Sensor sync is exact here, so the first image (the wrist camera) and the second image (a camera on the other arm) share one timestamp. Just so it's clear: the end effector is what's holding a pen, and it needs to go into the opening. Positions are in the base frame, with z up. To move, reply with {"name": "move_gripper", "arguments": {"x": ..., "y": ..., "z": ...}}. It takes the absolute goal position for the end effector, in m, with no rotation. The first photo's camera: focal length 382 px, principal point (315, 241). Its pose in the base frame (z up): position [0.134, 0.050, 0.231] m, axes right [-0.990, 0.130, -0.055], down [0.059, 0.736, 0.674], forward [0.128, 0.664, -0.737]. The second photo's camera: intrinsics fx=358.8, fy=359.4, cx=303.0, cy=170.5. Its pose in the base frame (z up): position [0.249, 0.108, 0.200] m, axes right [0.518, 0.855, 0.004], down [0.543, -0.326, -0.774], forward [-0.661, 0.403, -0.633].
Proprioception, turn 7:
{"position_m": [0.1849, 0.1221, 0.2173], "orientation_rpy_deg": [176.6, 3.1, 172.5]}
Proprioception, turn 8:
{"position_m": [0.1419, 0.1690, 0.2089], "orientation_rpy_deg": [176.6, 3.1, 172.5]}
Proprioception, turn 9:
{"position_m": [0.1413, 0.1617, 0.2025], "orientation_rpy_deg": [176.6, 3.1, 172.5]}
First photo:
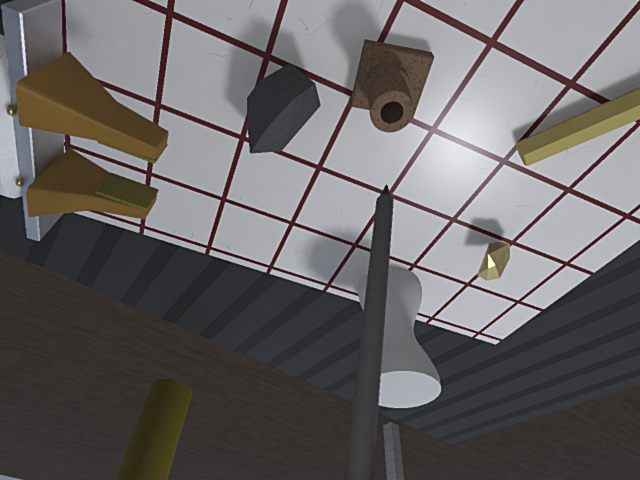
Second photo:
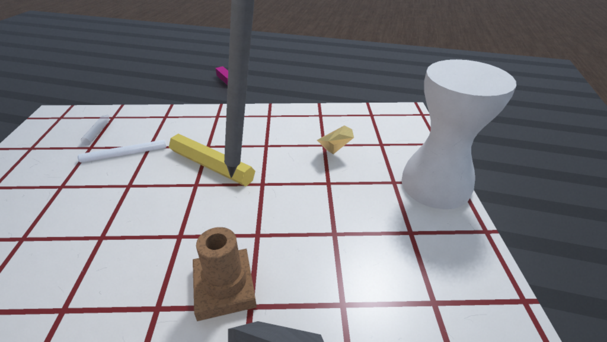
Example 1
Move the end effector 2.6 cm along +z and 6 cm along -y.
{"name": "move_gripper", "arguments": {"x": 0.1413, "y": 0.1017, "z": 0.2285}}

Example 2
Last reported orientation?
[176.6, 3.1, 172.5]

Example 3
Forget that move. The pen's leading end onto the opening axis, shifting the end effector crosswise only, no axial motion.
{"name": "move_gripper", "arguments": {"x": 0.1350, "y": 0.1496, "z": 0.2025}}
